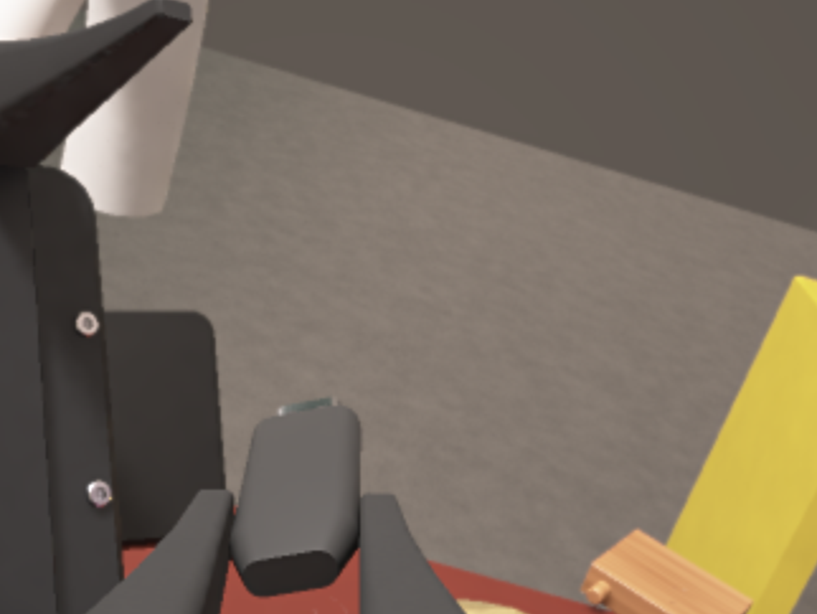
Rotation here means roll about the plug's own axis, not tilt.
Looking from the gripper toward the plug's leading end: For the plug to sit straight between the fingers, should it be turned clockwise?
Yes
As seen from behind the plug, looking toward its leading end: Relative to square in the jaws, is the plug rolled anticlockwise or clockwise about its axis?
Anticlockwise
